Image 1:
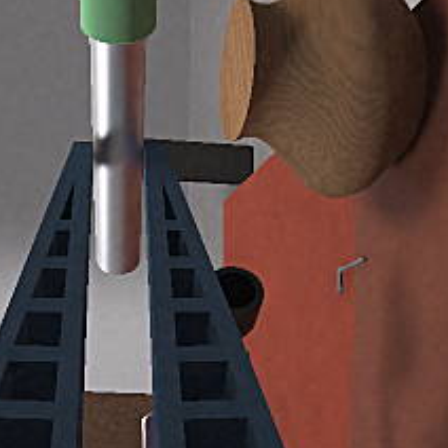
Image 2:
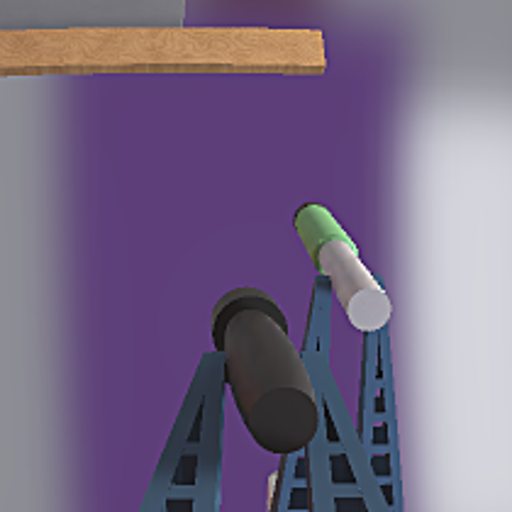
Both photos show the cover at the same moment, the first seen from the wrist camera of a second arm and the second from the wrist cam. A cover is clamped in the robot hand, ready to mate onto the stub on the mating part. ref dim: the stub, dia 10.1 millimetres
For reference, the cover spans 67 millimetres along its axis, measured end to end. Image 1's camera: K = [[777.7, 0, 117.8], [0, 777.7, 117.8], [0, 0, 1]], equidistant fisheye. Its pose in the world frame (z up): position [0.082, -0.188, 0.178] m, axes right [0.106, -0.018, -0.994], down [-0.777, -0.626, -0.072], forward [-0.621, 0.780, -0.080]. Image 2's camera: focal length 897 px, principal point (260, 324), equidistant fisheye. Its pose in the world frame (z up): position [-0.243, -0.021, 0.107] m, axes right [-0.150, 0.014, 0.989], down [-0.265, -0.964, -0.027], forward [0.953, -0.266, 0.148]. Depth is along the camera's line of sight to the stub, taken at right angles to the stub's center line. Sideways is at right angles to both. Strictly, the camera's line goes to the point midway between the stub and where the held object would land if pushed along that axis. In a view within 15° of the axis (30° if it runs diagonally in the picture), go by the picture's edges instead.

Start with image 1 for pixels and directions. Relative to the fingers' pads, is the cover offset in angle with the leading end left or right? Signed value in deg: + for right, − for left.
5

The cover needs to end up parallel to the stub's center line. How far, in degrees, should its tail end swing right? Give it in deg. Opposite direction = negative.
3

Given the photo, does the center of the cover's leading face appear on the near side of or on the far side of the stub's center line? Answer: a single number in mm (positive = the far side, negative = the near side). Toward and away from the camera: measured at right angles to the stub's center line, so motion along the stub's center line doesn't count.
4.8

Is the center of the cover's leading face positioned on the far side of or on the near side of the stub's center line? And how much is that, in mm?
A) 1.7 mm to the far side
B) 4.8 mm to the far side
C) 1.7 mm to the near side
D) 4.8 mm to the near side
B

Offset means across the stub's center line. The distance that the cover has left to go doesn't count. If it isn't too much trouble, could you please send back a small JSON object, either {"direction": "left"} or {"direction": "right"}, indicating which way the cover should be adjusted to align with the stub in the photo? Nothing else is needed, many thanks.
{"direction": "left"}

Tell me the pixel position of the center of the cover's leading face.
(234, 289)

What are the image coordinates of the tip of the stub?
(118, 258)

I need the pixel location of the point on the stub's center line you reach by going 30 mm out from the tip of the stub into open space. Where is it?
(118, 333)

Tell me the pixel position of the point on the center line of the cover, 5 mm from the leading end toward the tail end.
(231, 301)

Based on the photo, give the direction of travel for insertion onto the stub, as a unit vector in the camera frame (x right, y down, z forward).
[0.00, -0.78, -0.63]

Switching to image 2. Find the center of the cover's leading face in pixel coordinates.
(246, 321)

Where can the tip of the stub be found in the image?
(369, 309)

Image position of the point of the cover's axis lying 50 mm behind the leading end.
(270, 386)

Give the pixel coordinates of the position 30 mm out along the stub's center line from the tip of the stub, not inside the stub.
(393, 348)

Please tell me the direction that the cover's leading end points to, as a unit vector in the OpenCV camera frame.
[-0.09, -0.20, 0.97]

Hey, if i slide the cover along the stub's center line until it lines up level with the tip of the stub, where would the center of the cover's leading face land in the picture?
(244, 305)

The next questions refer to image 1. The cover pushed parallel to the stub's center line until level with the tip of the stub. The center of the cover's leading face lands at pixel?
(241, 252)
